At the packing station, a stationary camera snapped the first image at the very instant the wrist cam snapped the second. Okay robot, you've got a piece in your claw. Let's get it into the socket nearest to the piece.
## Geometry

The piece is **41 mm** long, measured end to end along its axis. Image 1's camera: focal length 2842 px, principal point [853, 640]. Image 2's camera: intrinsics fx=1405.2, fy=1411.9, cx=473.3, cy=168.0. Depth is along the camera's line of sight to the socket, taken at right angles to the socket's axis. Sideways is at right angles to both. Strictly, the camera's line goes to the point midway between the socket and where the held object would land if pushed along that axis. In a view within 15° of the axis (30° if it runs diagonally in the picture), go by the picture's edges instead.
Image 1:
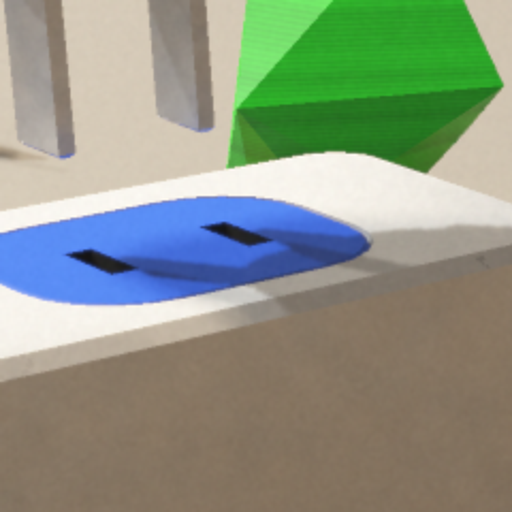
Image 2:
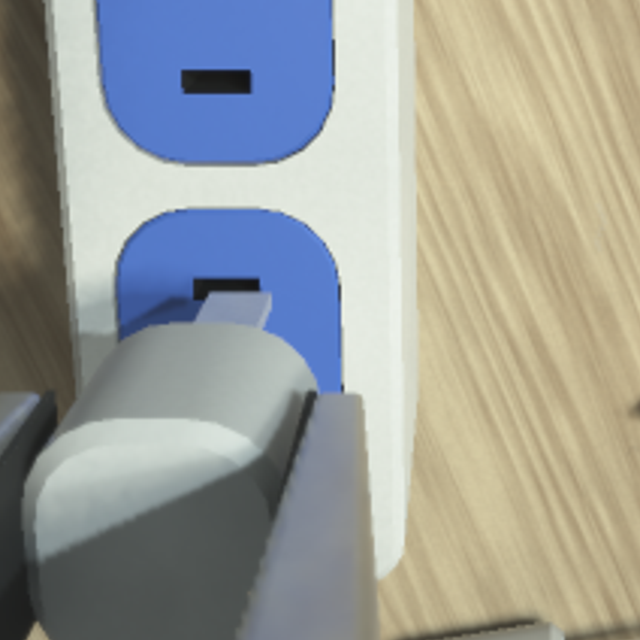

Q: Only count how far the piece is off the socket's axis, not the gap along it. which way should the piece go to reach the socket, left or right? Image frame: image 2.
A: left
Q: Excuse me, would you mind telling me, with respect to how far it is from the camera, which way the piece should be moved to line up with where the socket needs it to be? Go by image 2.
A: Farther from the camera
